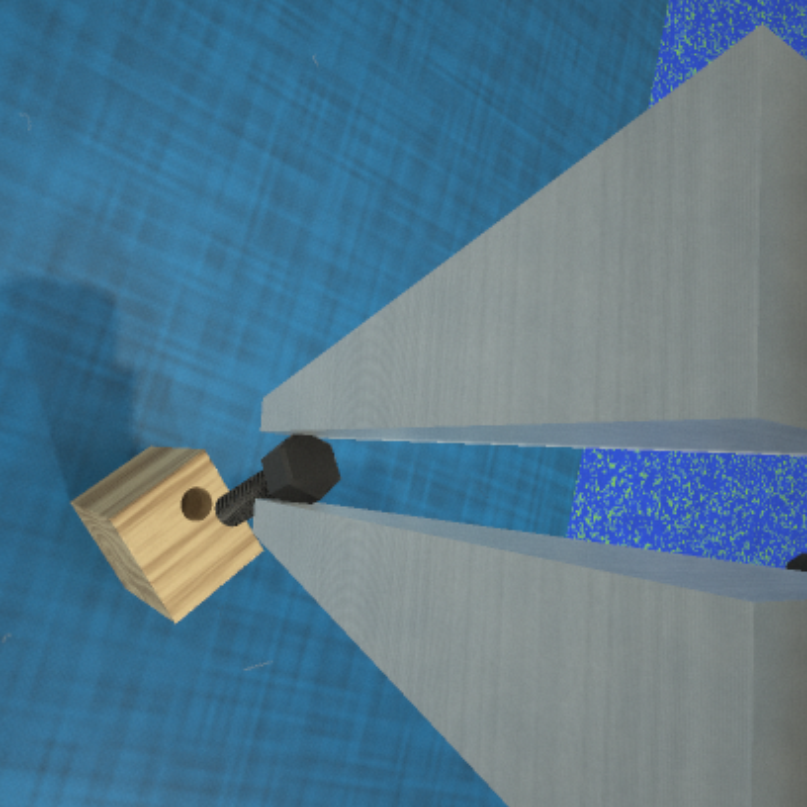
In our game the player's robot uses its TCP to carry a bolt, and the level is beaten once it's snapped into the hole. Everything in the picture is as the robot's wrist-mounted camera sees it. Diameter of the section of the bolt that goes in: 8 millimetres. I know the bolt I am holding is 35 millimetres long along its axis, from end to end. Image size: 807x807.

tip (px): (229, 510)
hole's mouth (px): (196, 504)
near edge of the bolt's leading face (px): (214, 507)
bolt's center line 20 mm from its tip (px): (272, 485)
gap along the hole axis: 14.9 mm
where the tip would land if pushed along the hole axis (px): (202, 504)
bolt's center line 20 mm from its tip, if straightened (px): (274, 521)

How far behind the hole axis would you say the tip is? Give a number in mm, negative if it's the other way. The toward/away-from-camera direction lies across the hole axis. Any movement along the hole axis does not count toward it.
1.5

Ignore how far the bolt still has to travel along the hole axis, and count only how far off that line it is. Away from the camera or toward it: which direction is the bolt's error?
Away from the camera.

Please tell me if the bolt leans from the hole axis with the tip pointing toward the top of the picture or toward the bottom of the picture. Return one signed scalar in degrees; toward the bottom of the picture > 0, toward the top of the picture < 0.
21

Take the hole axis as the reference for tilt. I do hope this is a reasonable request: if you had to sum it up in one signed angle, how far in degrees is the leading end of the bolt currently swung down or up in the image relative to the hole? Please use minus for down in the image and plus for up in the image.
-21°
